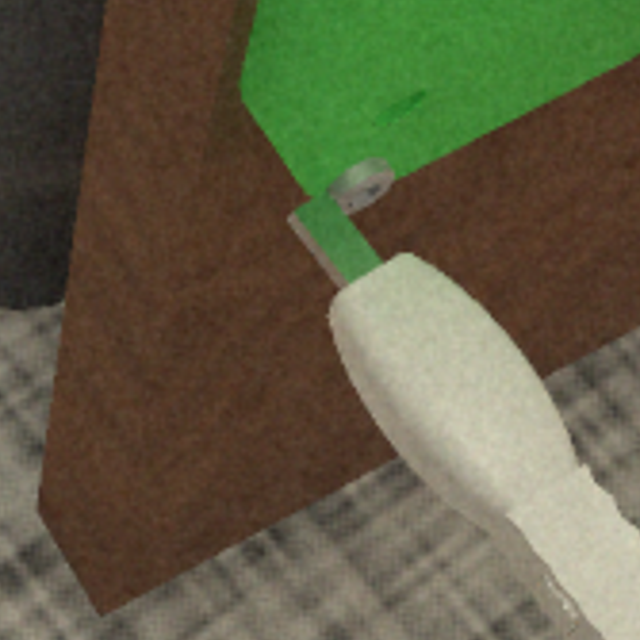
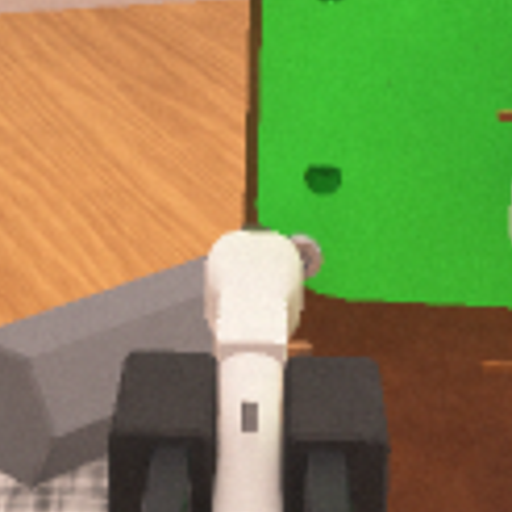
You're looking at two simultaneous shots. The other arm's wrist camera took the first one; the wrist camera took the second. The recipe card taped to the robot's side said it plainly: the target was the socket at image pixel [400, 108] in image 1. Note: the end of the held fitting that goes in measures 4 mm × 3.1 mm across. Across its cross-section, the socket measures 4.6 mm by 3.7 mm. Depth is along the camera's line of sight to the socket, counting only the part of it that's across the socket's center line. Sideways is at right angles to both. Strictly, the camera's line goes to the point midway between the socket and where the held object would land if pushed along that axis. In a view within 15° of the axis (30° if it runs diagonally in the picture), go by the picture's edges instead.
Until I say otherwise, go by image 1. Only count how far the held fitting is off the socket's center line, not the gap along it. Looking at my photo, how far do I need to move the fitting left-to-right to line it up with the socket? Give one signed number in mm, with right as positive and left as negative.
+10.1 mm
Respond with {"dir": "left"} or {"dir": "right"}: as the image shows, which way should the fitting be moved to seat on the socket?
{"dir": "right"}
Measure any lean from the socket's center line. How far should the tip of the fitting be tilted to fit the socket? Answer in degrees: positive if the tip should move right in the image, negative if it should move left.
+3.5°
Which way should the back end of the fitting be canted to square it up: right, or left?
It should be canted left.
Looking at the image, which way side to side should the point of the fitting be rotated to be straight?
Right
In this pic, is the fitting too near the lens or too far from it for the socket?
Too far
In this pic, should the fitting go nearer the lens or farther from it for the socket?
Nearer
